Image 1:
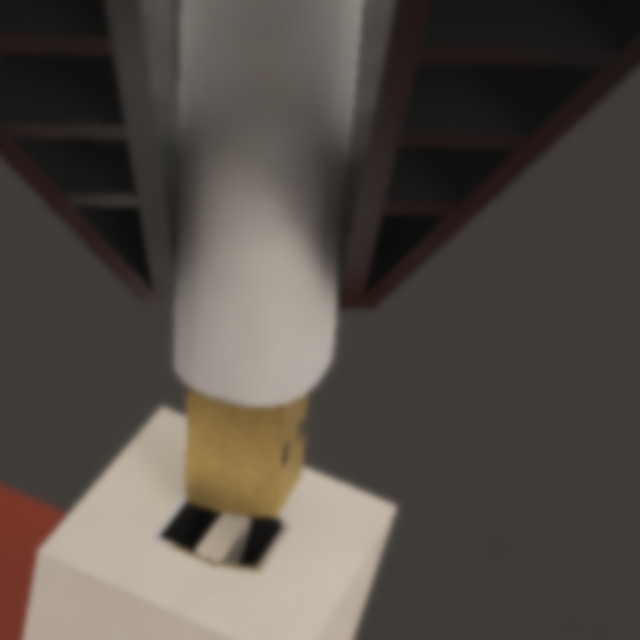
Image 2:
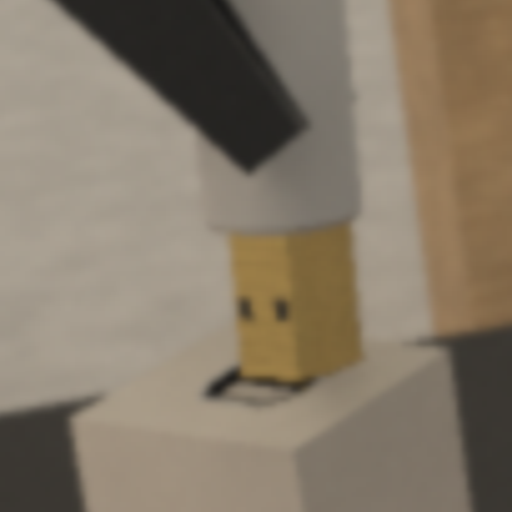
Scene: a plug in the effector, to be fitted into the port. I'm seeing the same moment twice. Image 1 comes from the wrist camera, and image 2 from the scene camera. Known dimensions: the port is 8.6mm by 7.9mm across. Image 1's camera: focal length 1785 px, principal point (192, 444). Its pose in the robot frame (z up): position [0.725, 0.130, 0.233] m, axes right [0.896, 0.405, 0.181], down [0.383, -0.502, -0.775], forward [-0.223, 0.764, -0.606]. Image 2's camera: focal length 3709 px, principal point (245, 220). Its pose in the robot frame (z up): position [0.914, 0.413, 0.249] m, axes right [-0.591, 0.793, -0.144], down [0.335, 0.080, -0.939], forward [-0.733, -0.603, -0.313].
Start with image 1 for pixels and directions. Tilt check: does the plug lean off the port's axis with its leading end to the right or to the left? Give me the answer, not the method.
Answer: Right

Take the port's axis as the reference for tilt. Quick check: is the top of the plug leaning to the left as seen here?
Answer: Yes.

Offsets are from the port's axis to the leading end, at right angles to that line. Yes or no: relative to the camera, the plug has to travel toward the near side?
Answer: Yes

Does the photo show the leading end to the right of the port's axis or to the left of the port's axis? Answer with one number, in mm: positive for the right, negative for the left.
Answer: 0.8

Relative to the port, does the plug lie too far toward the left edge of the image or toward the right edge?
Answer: It lies too far toward the right edge.
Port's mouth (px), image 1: (225, 527)
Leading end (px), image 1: (246, 487)
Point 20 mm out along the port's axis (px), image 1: (278, 319)
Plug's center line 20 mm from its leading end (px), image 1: (257, 271)
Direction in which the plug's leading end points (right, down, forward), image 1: [-0.02, 0.80, 0.60]
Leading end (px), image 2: (296, 370)
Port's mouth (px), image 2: (260, 383)
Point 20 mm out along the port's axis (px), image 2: (224, 148)
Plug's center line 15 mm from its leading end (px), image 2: (280, 184)
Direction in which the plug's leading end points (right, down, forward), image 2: [0.09, 0.98, 0.17]
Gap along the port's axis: 1.5 mm
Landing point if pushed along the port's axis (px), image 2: (299, 387)
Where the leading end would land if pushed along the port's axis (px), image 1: (242, 501)

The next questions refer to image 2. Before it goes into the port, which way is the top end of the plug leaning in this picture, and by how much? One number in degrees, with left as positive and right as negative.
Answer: -4°
